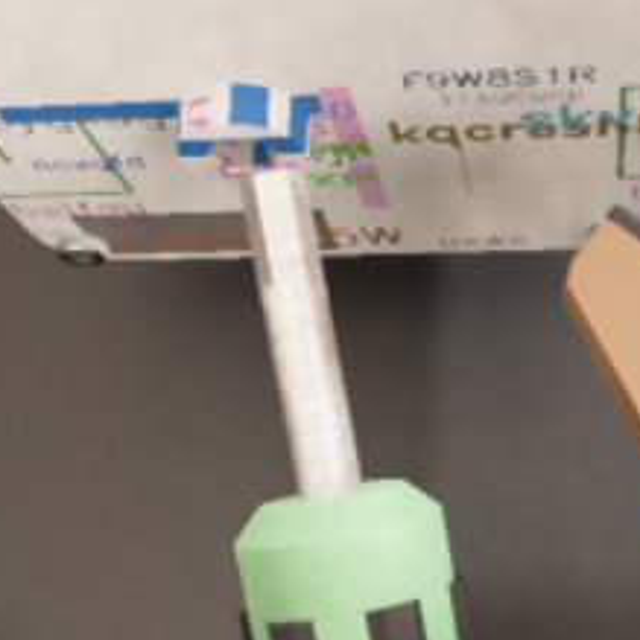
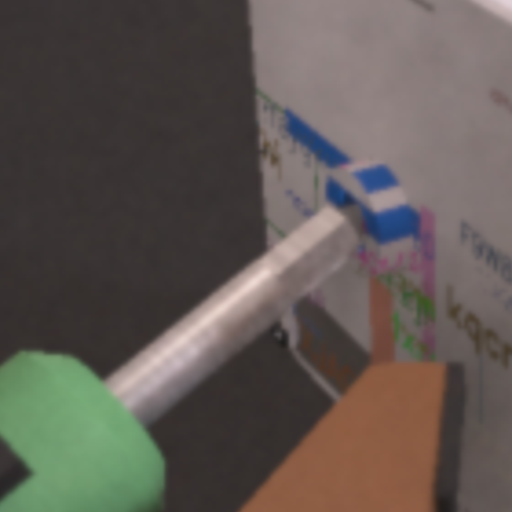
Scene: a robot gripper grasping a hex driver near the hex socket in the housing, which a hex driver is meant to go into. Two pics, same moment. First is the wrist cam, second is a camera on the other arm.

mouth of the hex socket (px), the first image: (243, 156)
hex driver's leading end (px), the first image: (270, 172)
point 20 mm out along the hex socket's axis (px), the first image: (234, 363)
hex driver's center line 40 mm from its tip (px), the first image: (351, 594)
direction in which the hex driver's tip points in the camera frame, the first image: [-0.18, -0.96, -0.21]
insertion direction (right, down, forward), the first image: [0.03, -0.99, 0.11]
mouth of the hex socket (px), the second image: (352, 222)
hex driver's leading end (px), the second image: (344, 227)
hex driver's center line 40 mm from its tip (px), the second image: (30, 482)
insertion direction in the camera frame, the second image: [0.81, -0.28, 0.52]
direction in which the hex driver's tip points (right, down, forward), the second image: [0.67, -0.62, 0.42]
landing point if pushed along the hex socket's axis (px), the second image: (365, 221)
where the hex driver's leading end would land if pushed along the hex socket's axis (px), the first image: (271, 146)

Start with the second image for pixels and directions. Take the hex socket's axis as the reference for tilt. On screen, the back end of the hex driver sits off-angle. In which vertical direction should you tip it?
Up

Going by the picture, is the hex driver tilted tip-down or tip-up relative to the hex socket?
tip-up

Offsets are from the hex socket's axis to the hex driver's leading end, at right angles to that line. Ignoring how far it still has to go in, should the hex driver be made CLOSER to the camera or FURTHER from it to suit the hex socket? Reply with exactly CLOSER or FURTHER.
FURTHER

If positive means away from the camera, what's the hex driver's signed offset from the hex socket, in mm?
-3 mm

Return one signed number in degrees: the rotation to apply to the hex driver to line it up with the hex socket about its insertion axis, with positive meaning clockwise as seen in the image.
-9

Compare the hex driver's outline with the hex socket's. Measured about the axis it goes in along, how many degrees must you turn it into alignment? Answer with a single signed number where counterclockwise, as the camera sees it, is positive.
+9 degrees

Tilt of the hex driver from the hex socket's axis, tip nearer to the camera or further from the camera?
nearer

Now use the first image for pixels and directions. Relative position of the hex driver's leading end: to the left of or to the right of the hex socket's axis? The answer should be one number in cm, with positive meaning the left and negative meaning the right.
-0.3

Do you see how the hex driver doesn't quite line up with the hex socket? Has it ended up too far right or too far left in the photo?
It's ended up too far right.
